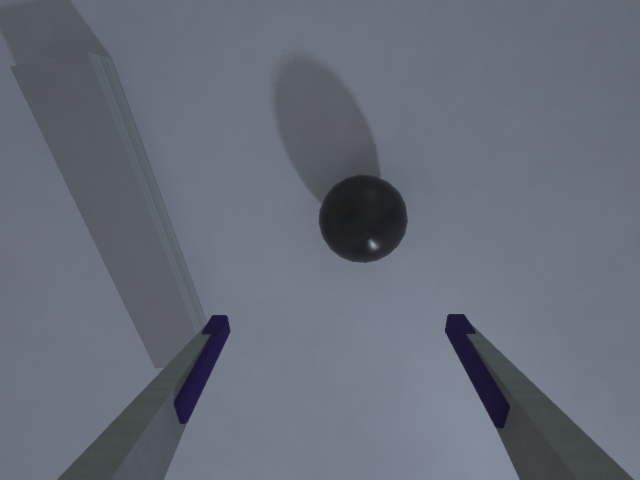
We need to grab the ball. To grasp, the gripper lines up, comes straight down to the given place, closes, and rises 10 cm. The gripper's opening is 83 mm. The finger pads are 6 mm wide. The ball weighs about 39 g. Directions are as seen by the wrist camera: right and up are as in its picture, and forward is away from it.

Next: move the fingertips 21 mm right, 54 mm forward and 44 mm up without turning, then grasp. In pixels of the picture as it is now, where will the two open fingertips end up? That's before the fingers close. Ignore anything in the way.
[294, 220] and [441, 217]

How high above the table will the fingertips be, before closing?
27 mm

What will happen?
It's held firmly, and lifts cleanly.

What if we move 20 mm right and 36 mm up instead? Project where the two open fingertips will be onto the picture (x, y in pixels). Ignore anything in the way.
[281, 232] and [498, 228]

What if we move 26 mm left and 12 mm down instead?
[162, 353] and [376, 354]

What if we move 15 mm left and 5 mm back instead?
[186, 327] and [411, 326]

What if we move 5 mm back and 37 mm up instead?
[225, 227] and [451, 223]
